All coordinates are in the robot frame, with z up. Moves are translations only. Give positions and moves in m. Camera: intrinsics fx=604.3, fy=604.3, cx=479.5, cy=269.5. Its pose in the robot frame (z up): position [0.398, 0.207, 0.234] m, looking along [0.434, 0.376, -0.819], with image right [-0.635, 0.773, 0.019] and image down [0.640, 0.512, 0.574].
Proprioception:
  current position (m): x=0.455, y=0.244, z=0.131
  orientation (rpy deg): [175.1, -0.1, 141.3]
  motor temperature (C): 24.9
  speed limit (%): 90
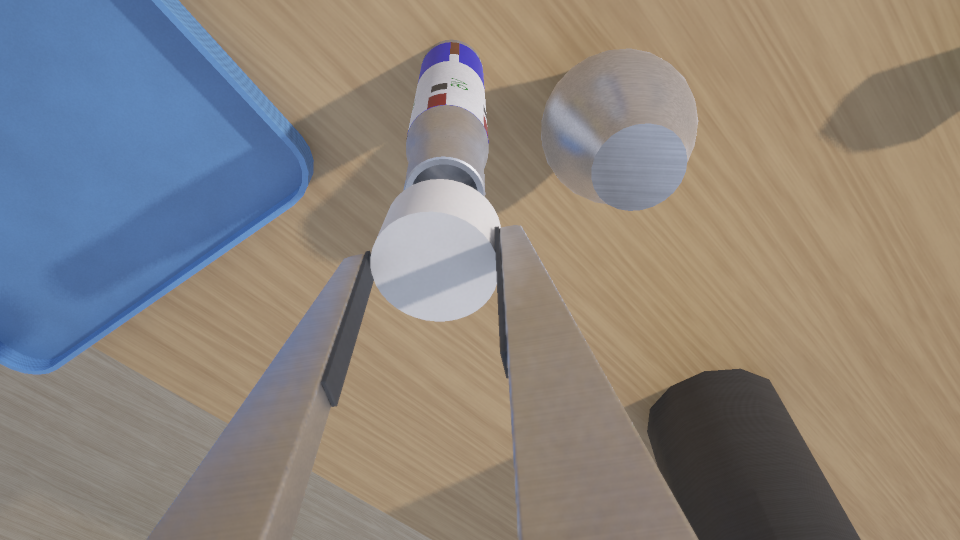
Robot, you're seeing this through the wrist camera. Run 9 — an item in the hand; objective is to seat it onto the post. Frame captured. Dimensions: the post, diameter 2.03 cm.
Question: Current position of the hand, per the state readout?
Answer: x=0.455, y=0.244, z=0.131
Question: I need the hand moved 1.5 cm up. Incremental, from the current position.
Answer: x=0.000, y=0.000, z=0.015
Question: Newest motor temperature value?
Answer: 24.9 C
